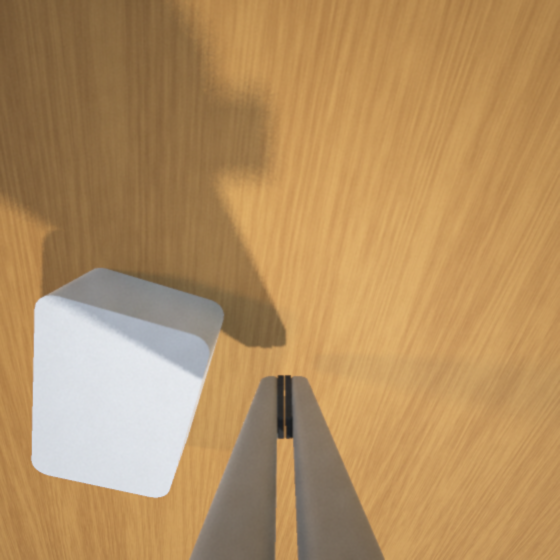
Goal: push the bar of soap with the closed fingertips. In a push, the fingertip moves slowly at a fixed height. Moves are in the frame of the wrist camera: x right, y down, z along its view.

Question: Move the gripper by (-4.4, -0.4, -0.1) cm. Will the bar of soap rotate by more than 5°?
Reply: Yes.

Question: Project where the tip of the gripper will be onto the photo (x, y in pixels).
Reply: (156, 373)

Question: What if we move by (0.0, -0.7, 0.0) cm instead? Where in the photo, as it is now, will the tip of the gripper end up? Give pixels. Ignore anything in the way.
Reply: (284, 364)
